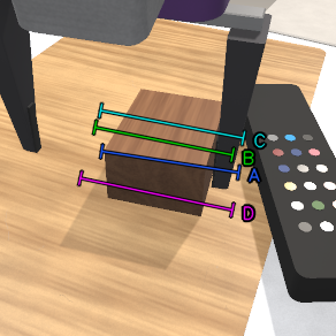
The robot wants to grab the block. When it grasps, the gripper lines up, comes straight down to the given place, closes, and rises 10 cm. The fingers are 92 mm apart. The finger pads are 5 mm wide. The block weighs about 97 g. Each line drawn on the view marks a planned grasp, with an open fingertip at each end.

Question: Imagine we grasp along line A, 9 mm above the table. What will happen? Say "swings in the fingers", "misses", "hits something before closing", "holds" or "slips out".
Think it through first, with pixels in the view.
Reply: Open fingertips: (101, 151) and (238, 172)
Way in: clear.
The fingers overlap it by 29 mm from their tips.
Width at the pads: 58 mm
Once gripped, the pads press on it head-on.
Weight: about 97 g
Center of mass: (168, 148), 2 mm horizontally from the middle of where it's gripped
The pads can hold that.
Answer: holds
